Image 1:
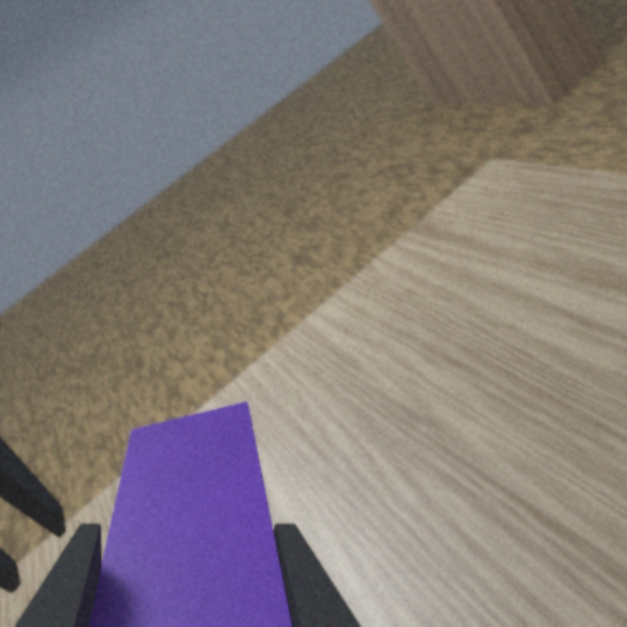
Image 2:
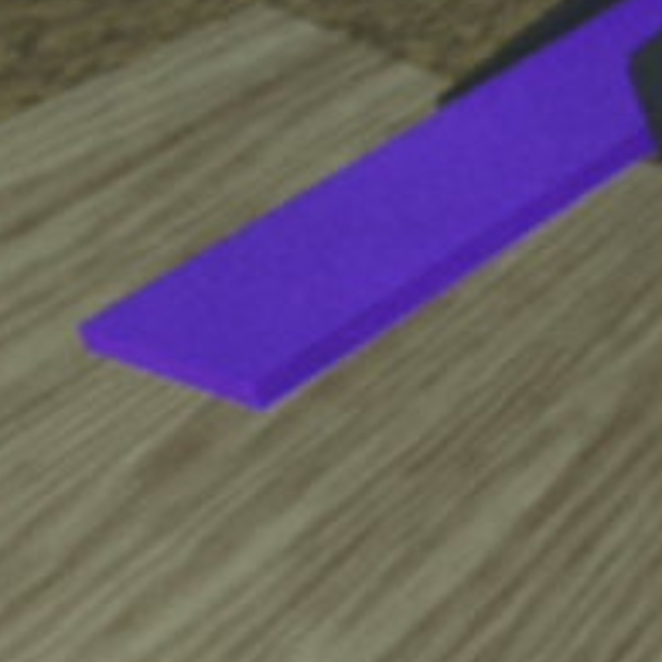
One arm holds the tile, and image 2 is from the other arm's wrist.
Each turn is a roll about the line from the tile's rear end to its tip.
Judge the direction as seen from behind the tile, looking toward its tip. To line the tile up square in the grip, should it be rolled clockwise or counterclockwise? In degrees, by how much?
clockwise, 14°

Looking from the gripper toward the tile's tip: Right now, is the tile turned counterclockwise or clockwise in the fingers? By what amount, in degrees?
counterclockwise, 14°

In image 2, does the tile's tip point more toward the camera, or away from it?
toward

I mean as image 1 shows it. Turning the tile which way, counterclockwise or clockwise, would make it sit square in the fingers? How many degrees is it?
clockwise, 14°
